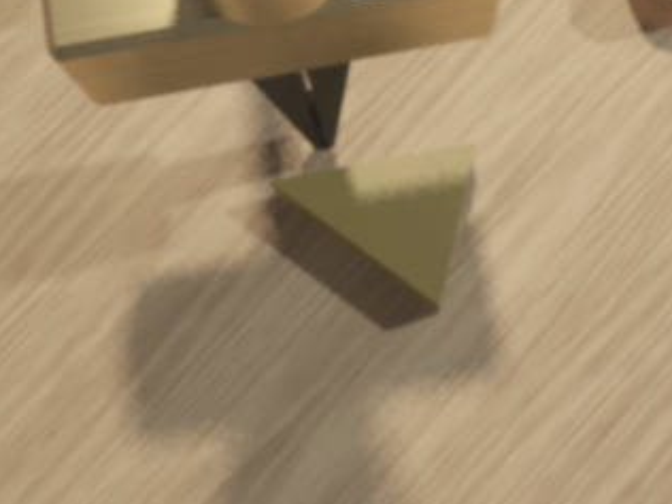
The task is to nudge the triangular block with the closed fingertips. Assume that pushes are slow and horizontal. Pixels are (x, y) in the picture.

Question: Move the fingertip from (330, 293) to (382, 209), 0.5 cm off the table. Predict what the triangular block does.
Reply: It slides, and turns clockwise by about 30° (seen from above).
